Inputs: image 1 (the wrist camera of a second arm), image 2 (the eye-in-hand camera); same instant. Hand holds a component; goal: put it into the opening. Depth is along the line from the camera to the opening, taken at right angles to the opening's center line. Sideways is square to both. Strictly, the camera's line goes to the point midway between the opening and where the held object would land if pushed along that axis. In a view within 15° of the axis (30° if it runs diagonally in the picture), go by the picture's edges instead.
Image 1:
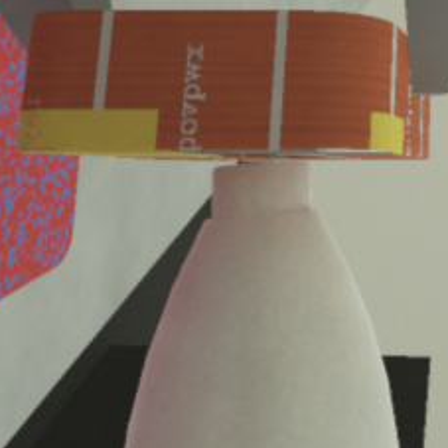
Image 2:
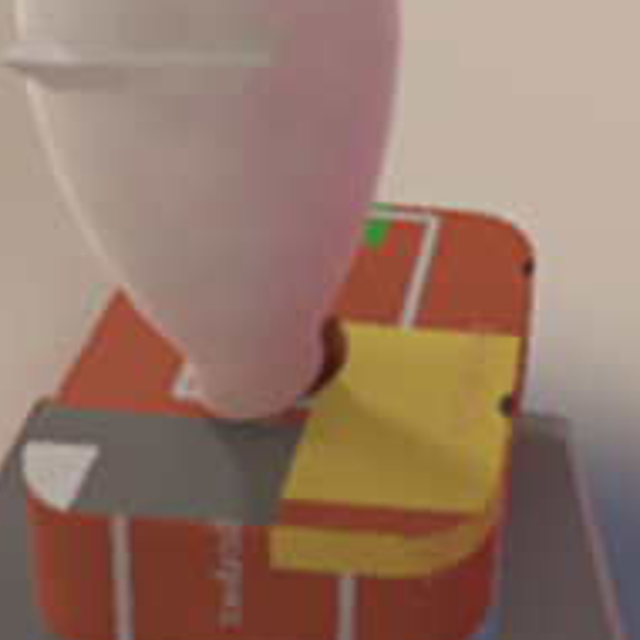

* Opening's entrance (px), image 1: (266, 155)
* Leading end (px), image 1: (262, 164)
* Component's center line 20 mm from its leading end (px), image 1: (264, 322)
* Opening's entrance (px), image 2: (281, 352)
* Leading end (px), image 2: (258, 371)
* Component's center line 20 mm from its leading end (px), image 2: (241, 202)
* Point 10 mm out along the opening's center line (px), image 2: (281, 272)
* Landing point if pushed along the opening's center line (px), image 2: (258, 381)
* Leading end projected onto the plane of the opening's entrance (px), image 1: (262, 154)

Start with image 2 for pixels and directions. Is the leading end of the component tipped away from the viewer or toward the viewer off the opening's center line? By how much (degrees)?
Toward, 1°

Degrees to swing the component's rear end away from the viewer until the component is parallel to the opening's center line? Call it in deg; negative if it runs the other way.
-1

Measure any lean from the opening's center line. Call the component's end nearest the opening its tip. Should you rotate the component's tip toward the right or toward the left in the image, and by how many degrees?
Toward the left, 5°

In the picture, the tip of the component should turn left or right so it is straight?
left

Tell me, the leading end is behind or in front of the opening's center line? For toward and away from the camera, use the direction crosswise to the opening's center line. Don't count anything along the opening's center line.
In front

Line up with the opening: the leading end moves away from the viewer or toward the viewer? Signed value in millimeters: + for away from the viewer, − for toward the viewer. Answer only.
3.4

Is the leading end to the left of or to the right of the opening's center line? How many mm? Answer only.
Left, 2.1 mm

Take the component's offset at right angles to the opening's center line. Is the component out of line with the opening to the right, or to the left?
left

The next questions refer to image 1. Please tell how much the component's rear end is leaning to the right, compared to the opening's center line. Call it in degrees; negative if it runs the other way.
5

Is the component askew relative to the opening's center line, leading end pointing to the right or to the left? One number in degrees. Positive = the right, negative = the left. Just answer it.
-5
